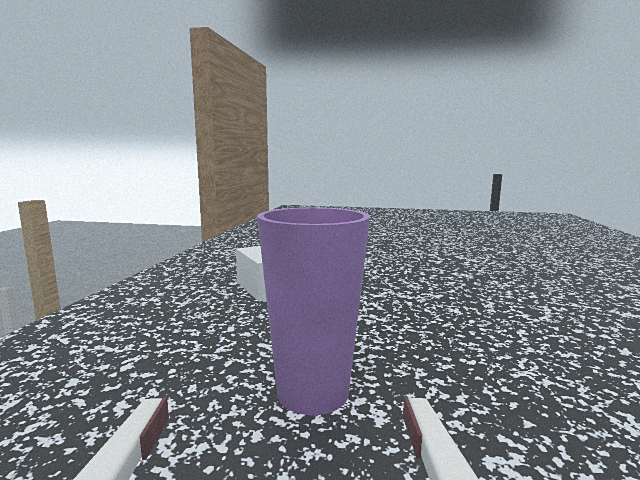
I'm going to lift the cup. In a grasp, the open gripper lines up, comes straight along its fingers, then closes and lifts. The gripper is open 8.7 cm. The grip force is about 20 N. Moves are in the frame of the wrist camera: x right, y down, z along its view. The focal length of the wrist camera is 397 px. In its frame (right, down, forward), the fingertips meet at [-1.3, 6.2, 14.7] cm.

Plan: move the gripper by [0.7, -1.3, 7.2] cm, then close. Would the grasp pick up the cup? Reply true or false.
false

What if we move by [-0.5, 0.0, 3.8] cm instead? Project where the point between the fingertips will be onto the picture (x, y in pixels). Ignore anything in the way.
[282, 372]

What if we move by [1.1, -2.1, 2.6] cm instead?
[317, 333]

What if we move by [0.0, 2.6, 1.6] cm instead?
[289, 455]

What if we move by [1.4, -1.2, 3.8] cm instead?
[323, 346]

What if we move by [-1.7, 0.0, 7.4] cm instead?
[267, 351]
